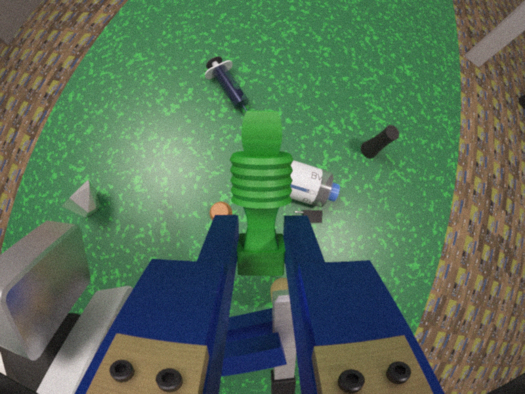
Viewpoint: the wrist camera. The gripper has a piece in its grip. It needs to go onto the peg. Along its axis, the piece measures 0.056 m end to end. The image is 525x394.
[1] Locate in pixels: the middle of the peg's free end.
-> [285, 292]

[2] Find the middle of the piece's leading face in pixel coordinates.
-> [260, 265]

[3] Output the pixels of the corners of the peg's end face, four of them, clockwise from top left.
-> [277, 290], [292, 288], [294, 294], [278, 296]

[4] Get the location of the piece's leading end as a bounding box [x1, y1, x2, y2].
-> [237, 255, 284, 276]

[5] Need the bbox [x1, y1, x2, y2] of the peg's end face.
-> [277, 288, 294, 296]

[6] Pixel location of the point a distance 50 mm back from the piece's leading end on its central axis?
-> [261, 130]

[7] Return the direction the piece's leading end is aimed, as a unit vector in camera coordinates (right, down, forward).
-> [-0.01, 0.94, 0.34]

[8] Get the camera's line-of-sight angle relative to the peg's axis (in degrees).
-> 52 deg

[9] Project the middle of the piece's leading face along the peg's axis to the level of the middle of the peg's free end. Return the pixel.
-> [261, 289]

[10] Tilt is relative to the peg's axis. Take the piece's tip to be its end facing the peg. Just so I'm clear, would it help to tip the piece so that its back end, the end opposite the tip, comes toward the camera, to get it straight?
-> No

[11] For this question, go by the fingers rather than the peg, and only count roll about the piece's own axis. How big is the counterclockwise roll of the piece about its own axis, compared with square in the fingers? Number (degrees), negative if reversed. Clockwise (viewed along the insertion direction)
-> 0

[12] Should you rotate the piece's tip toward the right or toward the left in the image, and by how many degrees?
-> Toward the right, 2°

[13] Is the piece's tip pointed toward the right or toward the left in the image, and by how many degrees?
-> Toward the left, 2°

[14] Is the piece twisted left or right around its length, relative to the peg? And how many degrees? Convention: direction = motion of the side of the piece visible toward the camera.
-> left, 5 deg

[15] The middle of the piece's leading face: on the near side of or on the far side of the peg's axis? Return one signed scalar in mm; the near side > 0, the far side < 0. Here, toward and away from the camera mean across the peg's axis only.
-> -2.3

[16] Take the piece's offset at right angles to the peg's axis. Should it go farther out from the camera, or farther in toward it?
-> Farther in toward the camera, 2.3 mm.
